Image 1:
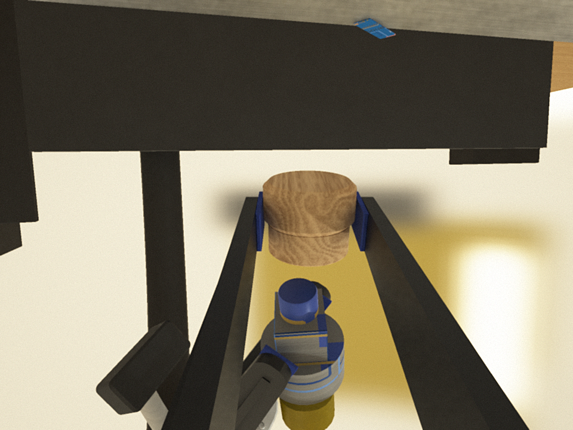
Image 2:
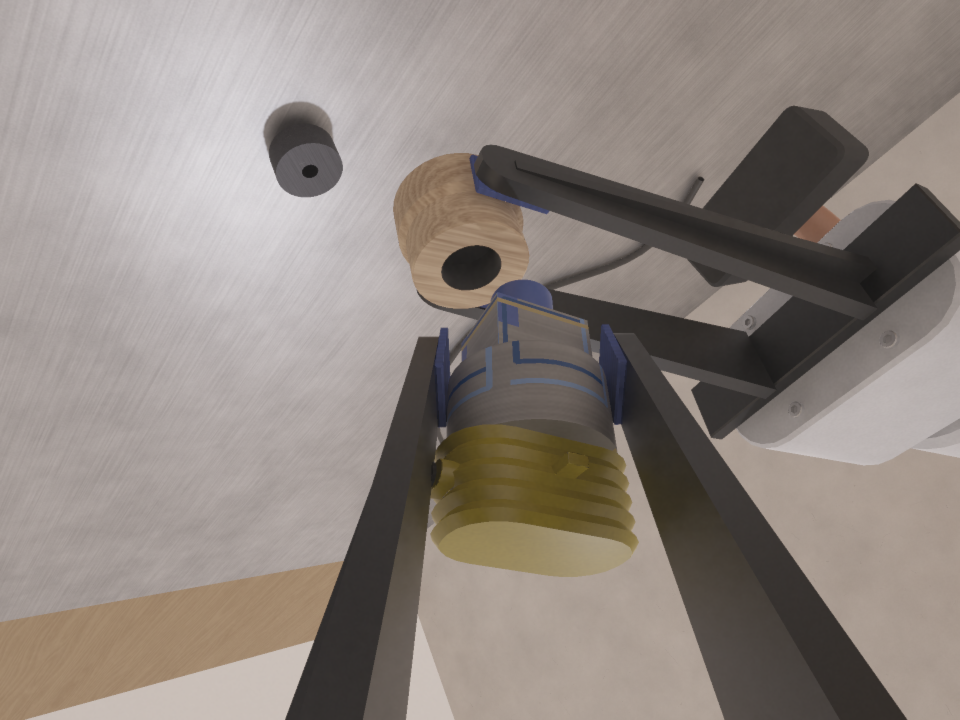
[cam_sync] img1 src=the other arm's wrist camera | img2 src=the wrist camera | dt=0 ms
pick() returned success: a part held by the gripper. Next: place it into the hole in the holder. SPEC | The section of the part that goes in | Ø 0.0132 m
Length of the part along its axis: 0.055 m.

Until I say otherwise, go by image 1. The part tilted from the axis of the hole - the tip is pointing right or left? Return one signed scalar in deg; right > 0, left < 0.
-4

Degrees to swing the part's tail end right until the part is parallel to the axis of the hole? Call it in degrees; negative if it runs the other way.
-4

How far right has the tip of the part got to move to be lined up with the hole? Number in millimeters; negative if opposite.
3.4

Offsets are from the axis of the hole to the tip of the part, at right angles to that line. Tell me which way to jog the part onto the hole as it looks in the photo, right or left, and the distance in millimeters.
Right, 3.4 millimeters

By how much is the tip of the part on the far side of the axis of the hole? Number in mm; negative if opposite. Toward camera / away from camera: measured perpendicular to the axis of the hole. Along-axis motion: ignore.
-7.9

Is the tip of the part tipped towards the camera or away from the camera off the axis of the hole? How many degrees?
10° towards

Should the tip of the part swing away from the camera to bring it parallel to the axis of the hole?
yes
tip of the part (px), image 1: (297, 290)
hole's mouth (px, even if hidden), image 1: (308, 248)
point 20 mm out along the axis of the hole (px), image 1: (307, 299)
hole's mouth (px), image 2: (471, 268)
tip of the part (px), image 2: (521, 300)
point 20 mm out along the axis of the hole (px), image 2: (490, 336)
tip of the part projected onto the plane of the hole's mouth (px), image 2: (508, 262)
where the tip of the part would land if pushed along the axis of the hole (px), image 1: (297, 258)

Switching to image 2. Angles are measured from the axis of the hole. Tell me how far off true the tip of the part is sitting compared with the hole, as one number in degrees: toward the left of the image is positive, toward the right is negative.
-11°

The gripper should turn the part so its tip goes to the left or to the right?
So the tip goes to the left.
